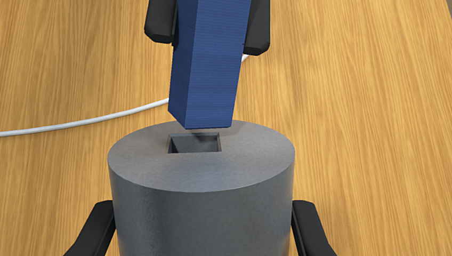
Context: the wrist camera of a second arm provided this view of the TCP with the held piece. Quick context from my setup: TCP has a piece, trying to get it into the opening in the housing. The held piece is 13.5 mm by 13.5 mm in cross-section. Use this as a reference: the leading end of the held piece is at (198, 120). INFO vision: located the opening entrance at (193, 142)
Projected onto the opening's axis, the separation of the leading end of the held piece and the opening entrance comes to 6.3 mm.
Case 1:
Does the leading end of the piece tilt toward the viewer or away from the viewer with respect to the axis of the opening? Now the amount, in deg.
Away, 2°

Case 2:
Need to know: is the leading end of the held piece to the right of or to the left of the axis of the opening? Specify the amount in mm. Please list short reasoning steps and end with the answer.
Leading end at (198, 120), opening at (193, 142)
Gap along the axis ≈ 6.3 mm
Pushed straight in, it lands at (199, 141)
Its miss has a component of 5.6 px to the right
Scale that way ≈ 3.54 px/mm
Offset = 5.6 / 3.54 = 1.6 mm
So: Right, 1.6 mm

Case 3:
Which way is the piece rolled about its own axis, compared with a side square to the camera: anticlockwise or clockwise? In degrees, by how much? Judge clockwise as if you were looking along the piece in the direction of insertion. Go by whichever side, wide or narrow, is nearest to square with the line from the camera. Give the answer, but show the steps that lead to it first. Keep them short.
Across its leading end, its midline runs from (177, 121) to (218, 119)
Square to the camera, that would run from (176, 117) to (220, 123)
So it's rolled about 25° anticlockwise
So: Anticlockwise, 25°

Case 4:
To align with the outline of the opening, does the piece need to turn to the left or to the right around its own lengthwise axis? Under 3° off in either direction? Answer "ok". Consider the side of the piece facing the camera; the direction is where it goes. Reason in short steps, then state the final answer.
Across its leading end, its midline runs from (177, 121) to (218, 119)
Matched to the opening, that would run from (176, 118) to (220, 122)
So it's rolled about 23° to the right
So: Left

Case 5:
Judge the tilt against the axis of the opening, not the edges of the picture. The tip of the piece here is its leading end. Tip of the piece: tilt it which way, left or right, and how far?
8° to the right

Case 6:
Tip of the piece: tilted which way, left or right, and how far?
8° to the left

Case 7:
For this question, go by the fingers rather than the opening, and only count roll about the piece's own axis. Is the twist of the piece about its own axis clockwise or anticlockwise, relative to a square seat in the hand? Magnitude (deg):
Anticlockwise, 23°

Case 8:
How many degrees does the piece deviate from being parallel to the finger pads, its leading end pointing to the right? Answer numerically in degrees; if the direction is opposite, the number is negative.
0

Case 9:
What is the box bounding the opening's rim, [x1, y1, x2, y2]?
[167, 132, 219, 152]

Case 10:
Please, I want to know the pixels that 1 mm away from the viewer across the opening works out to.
1.3

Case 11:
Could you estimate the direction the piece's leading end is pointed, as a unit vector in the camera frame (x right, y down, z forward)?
[-0.14, 0.92, 0.35]

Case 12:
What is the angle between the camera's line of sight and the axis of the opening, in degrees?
68°

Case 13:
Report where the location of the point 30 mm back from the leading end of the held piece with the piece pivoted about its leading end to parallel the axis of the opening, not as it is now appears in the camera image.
(194, 6)
